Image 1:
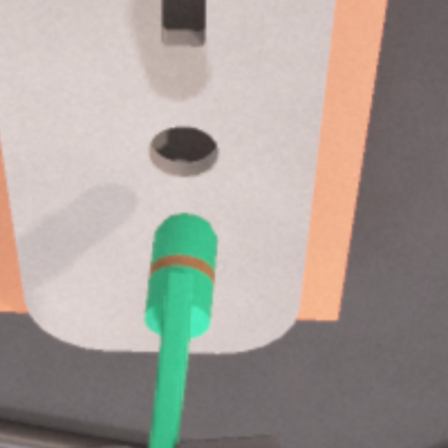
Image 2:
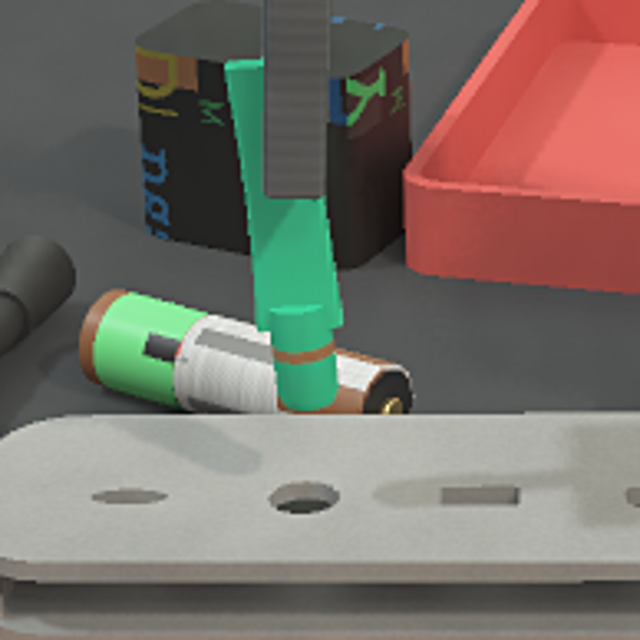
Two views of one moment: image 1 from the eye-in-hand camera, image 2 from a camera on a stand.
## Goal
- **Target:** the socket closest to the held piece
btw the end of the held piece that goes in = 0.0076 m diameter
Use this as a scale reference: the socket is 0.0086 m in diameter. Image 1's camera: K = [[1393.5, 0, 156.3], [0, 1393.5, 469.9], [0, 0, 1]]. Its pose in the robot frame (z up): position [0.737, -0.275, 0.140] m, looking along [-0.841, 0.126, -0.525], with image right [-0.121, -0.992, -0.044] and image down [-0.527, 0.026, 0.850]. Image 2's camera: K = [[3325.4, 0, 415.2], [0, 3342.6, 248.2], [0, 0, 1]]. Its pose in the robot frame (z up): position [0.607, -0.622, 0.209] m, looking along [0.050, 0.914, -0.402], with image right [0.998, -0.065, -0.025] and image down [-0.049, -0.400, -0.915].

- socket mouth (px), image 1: (183, 153)
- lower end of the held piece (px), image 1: (186, 229)
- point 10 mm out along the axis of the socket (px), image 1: (180, 214)
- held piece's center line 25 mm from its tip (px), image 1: (167, 414)
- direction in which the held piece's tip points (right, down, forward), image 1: [0.09, -0.88, 0.46]
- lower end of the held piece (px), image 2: (309, 400)
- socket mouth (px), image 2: (303, 496)
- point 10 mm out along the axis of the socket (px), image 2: (300, 423)
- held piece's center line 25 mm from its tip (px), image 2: (286, 206)
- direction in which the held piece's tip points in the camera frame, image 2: [0.10, 0.93, 0.35]
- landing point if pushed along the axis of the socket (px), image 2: (313, 499)
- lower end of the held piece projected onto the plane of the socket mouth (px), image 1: (190, 145)
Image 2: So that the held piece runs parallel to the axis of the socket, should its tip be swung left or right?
left
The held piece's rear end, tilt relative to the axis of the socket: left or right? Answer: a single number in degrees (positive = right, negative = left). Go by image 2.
-4
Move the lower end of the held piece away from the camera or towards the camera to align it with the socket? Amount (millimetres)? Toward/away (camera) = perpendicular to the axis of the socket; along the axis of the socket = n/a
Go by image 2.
away, 1 mm
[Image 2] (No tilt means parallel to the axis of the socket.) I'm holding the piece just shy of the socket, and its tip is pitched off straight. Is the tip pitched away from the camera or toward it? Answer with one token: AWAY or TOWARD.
TOWARD
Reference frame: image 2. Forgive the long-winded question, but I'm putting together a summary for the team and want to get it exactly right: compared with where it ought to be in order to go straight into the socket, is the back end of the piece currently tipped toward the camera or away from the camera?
Away
